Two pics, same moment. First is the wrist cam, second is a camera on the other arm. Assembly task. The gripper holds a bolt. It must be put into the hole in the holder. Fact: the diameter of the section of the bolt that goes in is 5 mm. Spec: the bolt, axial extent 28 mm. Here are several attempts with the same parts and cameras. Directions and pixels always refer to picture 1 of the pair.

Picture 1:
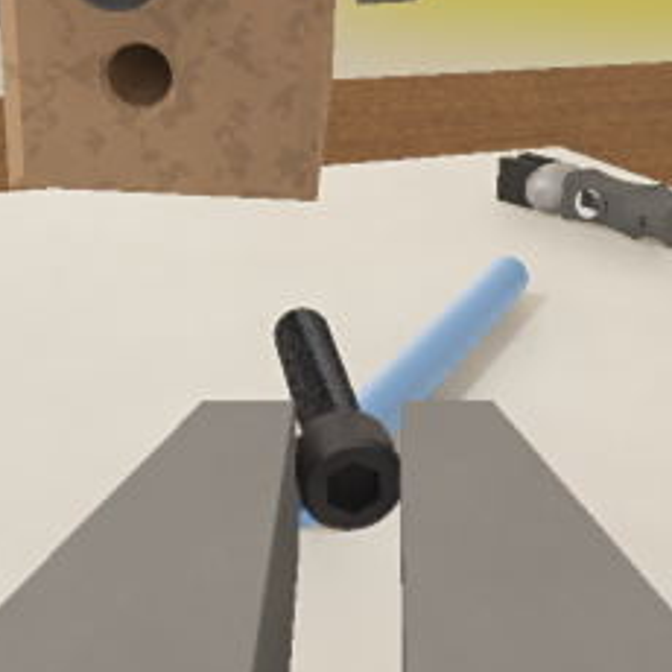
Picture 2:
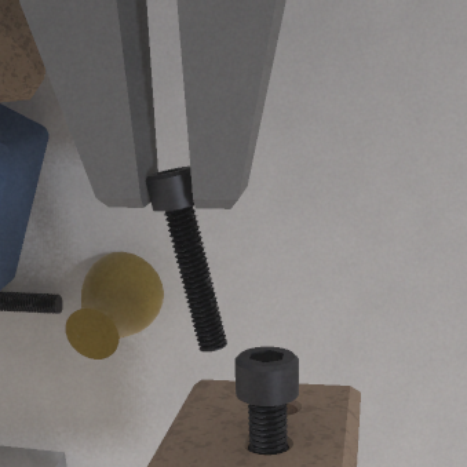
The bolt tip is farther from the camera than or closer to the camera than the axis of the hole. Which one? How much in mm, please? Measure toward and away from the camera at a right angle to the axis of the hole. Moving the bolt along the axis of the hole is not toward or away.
farther, 18 mm
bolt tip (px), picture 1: (300, 332)
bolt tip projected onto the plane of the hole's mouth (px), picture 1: (301, 329)
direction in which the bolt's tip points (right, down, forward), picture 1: [-0.19, -0.44, 0.88]

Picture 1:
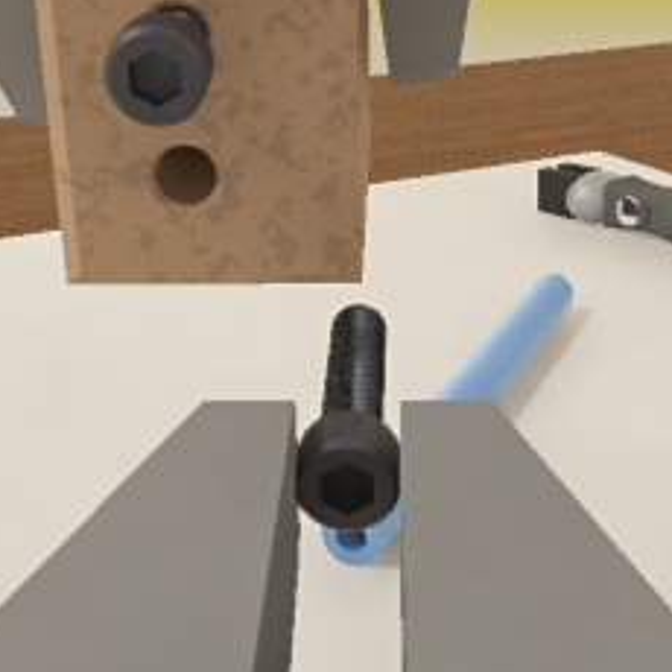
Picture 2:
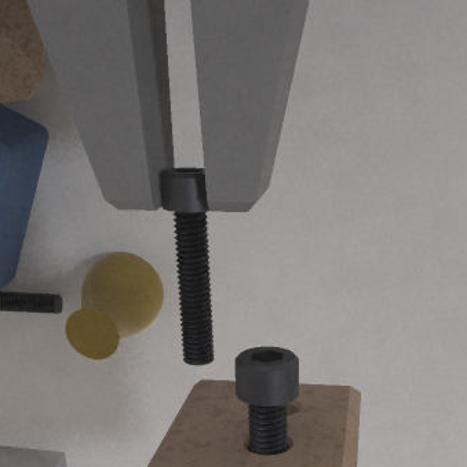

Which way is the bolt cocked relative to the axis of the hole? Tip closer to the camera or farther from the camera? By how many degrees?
0°

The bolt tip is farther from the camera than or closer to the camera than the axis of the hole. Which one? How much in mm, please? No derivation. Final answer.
farther, 10 mm
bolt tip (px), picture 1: (359, 328)
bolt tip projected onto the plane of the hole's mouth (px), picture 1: (359, 322)
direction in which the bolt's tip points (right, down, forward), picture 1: [0.02, -0.46, 0.89]
